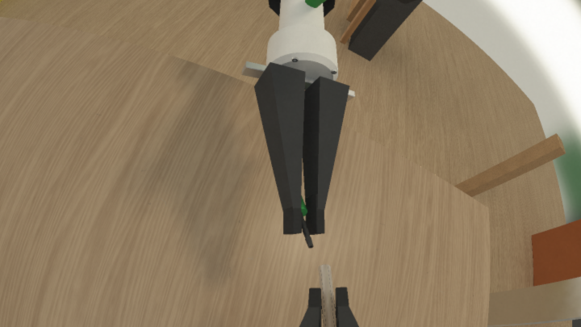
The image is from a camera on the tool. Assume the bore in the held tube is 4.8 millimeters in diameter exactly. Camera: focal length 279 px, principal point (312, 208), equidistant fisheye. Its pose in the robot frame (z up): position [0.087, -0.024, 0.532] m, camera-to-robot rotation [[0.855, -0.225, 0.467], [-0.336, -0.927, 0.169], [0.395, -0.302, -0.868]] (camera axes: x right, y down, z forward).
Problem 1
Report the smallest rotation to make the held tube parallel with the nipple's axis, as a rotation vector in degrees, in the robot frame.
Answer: [-3, 6, 11]

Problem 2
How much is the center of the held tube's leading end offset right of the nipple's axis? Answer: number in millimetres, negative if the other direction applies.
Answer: 3.7

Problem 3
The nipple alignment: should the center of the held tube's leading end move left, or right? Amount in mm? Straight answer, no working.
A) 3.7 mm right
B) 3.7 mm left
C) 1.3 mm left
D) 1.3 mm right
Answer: B

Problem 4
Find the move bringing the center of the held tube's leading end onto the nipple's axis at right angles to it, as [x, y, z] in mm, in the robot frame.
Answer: [-3.4, 0.0, -1.5]

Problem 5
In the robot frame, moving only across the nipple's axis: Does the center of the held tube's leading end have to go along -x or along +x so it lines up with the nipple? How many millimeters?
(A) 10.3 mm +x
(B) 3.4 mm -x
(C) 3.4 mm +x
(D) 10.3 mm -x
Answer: B

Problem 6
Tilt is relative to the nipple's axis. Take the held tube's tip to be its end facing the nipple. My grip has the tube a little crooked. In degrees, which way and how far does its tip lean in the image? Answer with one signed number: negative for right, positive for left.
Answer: -13°

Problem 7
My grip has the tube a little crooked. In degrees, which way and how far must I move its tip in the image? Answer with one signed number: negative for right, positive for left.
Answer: 13°

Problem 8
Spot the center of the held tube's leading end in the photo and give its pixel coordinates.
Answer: (324, 266)

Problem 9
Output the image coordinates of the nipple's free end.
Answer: (311, 246)

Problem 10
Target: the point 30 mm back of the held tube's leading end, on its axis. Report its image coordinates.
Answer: (328, 312)

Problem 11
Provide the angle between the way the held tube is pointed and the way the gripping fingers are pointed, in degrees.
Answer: 28°

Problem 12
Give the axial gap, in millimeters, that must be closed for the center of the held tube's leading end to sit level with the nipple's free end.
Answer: 17.1 mm

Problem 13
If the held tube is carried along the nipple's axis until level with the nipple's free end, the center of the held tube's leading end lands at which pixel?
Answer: (316, 245)

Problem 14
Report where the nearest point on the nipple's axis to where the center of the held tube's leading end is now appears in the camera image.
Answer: (318, 268)
